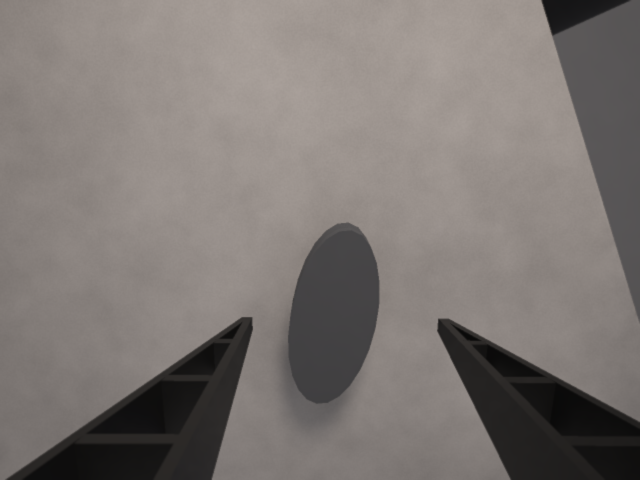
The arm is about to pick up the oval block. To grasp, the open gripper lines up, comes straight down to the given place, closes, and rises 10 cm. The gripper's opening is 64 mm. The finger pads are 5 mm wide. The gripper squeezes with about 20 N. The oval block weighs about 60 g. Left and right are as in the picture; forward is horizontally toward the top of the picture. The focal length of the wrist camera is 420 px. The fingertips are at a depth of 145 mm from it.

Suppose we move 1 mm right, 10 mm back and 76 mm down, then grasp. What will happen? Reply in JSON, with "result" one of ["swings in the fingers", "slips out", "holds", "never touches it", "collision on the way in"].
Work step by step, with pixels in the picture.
Open fingertips: (276, 280) and (397, 281)
Their height above the table: 9 mm
Way in: clear.
The fingers overlap it by 11 mm from their tips.
Width at the pads: 41 mm
Once gripped, the pads press on it about 5° from head-on.
Weight: about 60 g
Center of mass: (332, 313), 18 mm horizontally from the middle of where it's gripped
The pads can hold that.
Answer: {"result": "holds"}

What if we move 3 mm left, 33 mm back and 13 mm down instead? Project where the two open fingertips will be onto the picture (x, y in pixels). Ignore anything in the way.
(252, 387) and (414, 388)

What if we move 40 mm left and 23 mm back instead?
(142, 382) and (321, 383)

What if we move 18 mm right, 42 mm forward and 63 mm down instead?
(308, 184) and (444, 185)

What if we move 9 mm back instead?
(253, 348) and (435, 349)

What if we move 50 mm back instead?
(257, 449) and (429, 450)

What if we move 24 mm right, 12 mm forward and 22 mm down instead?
(321, 270) and (486, 271)

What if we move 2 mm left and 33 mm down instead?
(260, 290) and (412, 291)

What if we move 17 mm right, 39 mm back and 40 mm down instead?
(305, 365) and (444, 366)
